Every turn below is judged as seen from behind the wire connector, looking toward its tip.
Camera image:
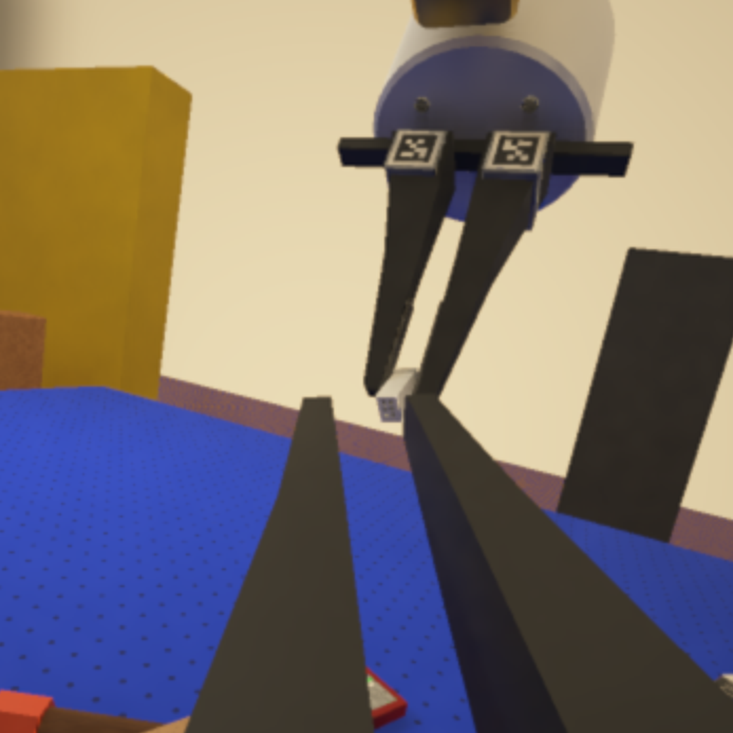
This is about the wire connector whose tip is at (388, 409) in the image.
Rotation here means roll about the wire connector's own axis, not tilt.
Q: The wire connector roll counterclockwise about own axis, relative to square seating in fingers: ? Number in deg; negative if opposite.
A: -14
